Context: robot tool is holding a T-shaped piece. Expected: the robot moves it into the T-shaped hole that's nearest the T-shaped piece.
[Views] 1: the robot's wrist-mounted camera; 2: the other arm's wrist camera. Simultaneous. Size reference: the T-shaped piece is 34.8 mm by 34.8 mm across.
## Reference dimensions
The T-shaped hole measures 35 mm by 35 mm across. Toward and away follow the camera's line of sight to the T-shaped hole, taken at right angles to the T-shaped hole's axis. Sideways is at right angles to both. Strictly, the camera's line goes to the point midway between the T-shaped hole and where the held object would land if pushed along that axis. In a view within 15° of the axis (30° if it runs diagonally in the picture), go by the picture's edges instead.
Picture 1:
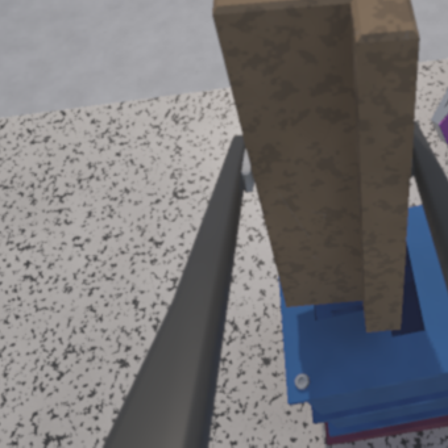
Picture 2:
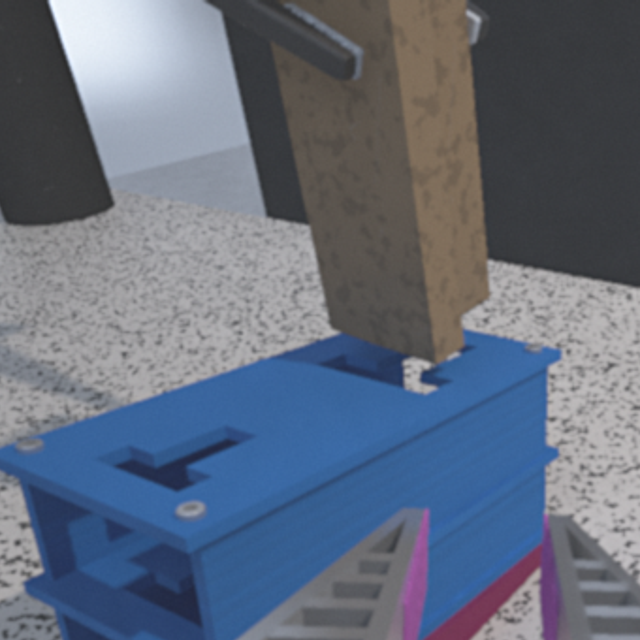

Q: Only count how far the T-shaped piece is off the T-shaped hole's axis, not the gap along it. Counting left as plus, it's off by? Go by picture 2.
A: -3.9 mm
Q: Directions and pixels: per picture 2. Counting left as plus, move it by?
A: 3.9 mm
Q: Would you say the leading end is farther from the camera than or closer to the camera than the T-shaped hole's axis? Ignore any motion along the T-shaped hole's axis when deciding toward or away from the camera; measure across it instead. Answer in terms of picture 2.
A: Farther
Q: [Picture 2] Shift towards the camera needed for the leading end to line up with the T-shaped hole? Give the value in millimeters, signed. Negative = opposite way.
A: 4.7
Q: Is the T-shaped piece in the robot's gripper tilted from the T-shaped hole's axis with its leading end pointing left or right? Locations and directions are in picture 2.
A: Right
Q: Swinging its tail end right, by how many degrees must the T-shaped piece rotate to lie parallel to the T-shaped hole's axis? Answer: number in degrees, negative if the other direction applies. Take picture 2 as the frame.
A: 5
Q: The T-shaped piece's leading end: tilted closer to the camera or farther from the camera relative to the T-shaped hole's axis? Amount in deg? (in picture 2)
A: Farther, 11°
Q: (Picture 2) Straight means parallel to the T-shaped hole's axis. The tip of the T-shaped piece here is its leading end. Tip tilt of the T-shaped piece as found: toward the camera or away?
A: As found, the tip is tilted 11° away from the camera.
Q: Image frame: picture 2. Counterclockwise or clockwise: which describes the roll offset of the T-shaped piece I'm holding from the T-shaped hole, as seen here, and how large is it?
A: Clockwise, 2°.
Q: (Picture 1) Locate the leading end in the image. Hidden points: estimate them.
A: (339, 284)
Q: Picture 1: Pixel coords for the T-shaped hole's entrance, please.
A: (363, 289)
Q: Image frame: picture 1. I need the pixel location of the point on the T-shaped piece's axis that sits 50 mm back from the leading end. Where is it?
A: (331, 197)
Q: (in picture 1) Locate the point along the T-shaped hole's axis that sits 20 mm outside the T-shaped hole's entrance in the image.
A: (350, 266)
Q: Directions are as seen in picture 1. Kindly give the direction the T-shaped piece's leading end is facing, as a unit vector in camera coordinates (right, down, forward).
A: [0.05, 0.64, 0.77]
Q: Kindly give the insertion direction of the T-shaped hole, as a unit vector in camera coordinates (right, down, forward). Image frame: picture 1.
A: [0.23, 0.56, 0.79]
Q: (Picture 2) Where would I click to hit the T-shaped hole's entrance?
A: (415, 359)
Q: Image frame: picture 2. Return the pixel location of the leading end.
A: (428, 320)
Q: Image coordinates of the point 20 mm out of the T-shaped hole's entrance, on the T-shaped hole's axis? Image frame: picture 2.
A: (411, 282)
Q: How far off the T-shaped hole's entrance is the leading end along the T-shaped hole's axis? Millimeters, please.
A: 8.8 mm
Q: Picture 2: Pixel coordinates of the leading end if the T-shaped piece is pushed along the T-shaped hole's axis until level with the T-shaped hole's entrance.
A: (429, 353)
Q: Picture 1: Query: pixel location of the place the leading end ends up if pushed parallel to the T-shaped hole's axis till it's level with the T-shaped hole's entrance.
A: (345, 293)
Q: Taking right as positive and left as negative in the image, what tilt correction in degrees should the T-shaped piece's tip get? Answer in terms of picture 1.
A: 12°
